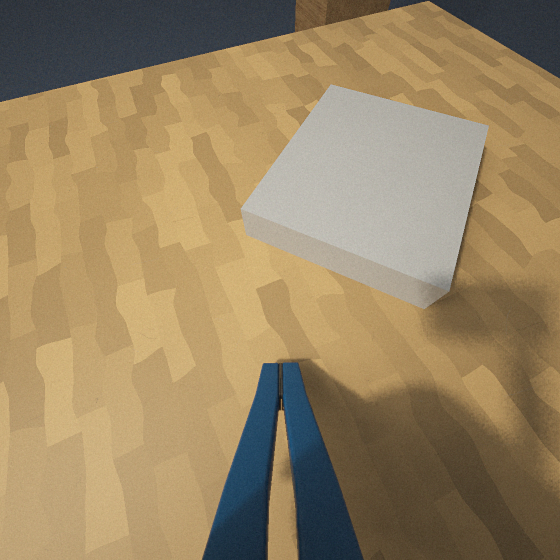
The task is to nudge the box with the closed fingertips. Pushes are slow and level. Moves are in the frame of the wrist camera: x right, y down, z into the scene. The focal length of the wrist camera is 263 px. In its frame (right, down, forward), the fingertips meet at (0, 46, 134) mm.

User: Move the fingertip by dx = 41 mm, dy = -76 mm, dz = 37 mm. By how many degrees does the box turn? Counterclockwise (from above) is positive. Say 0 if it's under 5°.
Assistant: 0

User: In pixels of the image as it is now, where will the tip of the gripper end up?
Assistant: (342, 234)

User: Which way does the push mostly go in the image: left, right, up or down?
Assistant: up

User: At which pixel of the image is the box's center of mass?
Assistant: (370, 179)

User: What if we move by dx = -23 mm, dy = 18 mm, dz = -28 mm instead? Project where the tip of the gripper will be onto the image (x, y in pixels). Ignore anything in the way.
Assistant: (223, 440)

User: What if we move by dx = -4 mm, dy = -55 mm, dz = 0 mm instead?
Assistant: (272, 263)
